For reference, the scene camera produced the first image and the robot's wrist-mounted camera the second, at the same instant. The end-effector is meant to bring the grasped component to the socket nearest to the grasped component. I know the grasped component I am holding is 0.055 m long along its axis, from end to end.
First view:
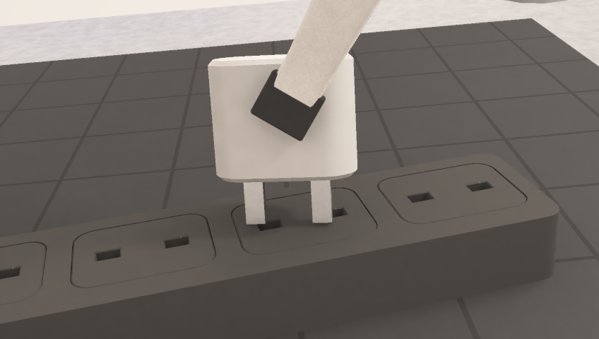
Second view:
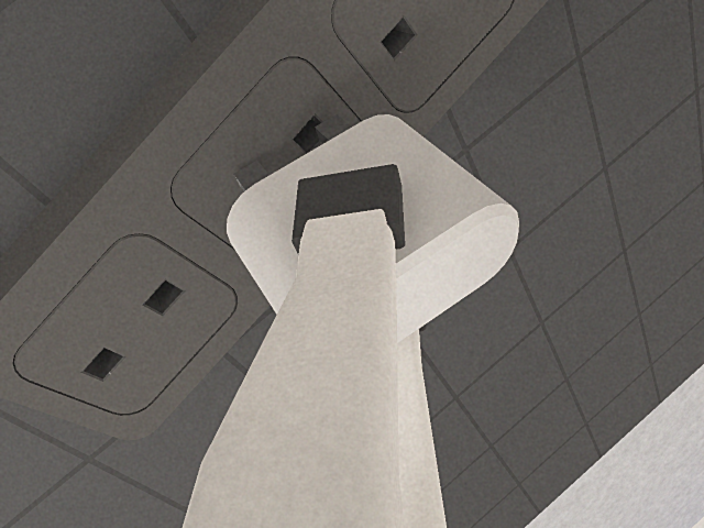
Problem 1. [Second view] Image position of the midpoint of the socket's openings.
(280, 169)
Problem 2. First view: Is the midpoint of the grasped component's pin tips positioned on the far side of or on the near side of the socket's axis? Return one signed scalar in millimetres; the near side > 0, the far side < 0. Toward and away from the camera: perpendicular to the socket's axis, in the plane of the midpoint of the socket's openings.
3.2
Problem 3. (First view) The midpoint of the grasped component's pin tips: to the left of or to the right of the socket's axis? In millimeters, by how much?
4.2 mm left
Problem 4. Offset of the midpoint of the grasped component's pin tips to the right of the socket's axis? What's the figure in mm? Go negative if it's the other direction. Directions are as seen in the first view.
-4.2
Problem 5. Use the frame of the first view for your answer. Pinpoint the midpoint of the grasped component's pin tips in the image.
(289, 223)
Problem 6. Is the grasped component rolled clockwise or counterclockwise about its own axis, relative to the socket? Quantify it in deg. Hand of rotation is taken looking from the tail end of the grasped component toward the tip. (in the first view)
19° clockwise
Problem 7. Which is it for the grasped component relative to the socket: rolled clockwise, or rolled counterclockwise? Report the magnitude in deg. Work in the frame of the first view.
19° clockwise
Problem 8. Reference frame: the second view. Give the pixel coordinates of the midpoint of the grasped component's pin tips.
(288, 148)
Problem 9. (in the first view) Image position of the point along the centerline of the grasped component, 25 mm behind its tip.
(285, 148)
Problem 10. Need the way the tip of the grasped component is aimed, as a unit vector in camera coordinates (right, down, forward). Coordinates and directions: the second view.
[-0.52, -0.59, 0.61]
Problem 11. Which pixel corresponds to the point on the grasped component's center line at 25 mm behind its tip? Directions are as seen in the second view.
(340, 205)
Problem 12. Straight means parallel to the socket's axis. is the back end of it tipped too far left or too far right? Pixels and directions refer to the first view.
right
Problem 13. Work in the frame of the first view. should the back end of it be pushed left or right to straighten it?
left
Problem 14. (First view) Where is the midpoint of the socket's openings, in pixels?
(302, 218)
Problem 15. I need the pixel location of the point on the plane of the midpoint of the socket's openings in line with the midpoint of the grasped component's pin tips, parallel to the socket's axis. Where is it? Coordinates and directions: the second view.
(287, 148)
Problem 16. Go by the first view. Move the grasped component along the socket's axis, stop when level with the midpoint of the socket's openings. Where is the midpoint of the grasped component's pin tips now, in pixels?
(289, 224)
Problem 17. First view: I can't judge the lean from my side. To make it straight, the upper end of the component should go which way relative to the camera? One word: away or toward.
toward
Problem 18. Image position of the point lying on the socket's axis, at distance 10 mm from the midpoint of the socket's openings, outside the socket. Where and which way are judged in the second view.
(295, 183)
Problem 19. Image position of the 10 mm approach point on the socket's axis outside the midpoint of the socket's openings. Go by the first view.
(299, 192)
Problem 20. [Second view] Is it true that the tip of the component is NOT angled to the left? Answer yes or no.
no
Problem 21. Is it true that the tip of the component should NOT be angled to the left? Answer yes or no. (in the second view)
yes
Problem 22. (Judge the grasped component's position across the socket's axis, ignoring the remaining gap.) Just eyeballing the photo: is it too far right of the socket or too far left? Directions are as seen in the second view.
It's too far right.
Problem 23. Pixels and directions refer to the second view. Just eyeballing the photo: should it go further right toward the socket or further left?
It should go further left.
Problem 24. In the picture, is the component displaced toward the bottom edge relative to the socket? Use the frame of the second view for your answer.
No
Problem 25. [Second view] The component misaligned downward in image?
No
